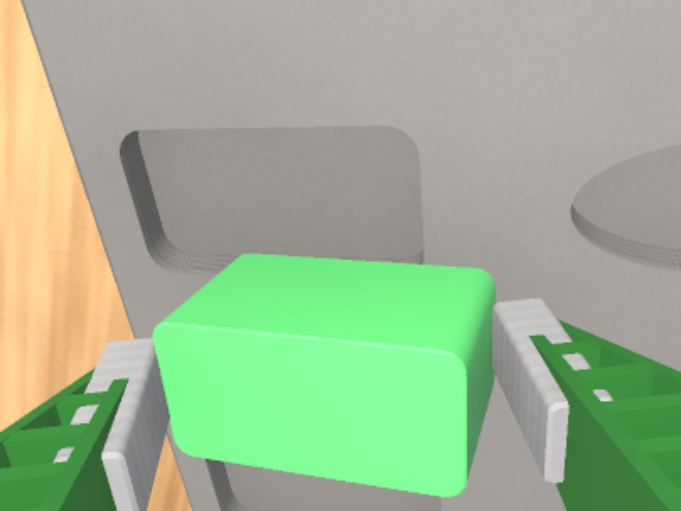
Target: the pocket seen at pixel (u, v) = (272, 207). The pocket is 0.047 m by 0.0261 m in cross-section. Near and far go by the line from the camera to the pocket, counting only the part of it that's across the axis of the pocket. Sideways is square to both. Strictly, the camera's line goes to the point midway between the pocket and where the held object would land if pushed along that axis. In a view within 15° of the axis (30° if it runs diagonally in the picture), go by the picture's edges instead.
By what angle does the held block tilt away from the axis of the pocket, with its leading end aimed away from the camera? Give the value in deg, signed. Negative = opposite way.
5
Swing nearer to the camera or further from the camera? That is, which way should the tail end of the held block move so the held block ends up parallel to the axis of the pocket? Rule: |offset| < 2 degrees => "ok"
further
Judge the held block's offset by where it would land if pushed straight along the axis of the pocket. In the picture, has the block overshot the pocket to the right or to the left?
It has overshot to the right.
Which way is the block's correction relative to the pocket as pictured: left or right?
Left
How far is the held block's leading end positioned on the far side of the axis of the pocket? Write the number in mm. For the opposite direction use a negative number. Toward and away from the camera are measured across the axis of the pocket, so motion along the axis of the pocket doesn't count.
10.8
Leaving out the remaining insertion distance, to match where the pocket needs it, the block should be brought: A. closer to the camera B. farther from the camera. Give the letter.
A
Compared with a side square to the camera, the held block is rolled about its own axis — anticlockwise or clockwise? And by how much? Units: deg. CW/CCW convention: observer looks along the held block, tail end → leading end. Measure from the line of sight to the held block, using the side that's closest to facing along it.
anticlockwise, 33 degrees
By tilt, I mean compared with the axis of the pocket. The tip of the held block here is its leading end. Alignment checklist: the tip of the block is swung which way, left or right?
right
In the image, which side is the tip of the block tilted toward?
Right
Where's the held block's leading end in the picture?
(361, 322)
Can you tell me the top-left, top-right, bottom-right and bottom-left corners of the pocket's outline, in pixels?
(111, 130), (418, 125), (425, 281), (154, 274)
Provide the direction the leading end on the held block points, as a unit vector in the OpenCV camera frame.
[0.30, -0.41, 0.86]
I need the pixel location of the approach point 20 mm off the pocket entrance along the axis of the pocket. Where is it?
(229, 277)
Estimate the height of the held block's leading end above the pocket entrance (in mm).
4.0 mm
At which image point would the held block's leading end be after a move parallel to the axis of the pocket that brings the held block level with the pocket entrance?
(366, 308)
